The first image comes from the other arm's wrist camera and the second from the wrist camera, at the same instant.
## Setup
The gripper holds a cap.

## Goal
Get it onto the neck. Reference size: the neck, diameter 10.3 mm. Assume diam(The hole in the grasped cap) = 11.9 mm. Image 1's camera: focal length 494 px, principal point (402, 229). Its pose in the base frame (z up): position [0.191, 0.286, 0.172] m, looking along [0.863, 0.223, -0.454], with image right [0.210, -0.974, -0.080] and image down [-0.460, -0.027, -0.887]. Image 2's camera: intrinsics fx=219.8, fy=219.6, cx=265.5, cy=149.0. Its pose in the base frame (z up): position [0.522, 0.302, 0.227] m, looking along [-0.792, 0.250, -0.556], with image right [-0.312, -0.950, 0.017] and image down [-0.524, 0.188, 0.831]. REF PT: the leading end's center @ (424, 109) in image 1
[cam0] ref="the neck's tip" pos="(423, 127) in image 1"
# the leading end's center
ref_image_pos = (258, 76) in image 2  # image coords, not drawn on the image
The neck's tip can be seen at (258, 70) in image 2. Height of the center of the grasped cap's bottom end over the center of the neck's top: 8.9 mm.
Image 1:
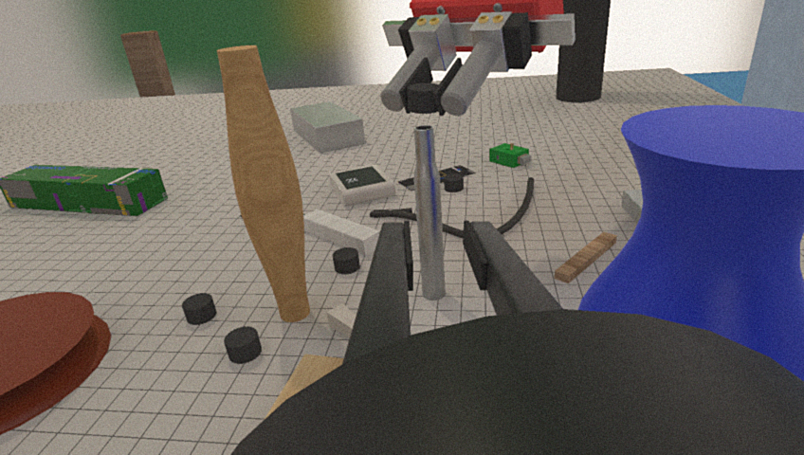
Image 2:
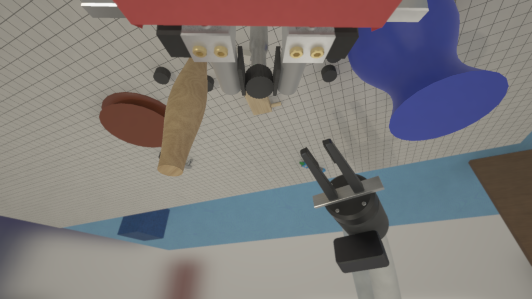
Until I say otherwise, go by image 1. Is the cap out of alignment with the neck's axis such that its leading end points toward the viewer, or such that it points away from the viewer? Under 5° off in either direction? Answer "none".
none
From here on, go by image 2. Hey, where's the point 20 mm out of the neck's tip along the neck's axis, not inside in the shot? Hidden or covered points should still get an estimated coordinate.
(258, 91)
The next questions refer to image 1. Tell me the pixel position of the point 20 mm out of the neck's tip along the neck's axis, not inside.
(421, 87)
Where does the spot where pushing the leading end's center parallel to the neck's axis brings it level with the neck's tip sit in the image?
(425, 126)
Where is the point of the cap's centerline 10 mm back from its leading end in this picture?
(424, 89)
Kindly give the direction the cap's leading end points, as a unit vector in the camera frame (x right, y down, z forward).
[0.03, 0.87, 0.49]
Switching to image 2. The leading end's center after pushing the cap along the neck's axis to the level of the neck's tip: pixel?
(258, 67)
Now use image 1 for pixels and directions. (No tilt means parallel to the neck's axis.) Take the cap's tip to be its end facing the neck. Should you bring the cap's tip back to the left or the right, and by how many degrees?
The right, 3°
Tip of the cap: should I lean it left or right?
Right.
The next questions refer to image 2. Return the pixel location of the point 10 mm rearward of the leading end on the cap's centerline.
(259, 87)
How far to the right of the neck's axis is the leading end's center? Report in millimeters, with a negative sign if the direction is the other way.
0
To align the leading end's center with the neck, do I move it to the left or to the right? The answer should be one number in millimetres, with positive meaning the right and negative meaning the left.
0
